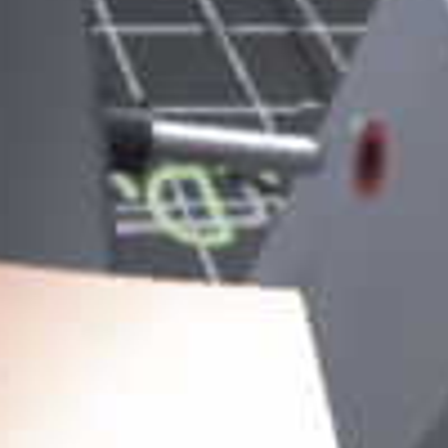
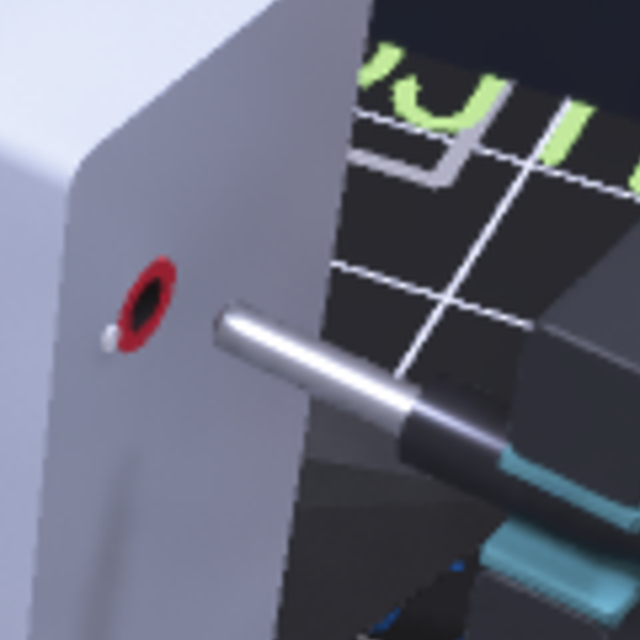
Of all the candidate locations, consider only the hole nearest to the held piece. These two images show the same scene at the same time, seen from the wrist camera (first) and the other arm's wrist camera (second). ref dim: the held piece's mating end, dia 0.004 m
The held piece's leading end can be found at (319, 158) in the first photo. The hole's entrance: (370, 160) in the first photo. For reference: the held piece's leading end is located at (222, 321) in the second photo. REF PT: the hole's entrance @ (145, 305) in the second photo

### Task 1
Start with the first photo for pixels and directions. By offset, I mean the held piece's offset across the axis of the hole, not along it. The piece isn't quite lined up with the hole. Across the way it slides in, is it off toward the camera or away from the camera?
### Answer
toward

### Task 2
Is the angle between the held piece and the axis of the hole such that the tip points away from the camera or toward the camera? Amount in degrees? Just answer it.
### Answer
0°
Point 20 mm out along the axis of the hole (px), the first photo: (181, 140)
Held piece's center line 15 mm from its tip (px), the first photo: (173, 142)
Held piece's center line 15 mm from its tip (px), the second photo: (389, 402)
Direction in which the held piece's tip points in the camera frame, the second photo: [-0.80, -0.46, 0.38]
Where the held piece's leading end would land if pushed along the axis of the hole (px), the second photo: (155, 289)
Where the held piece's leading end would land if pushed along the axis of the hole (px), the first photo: (376, 163)
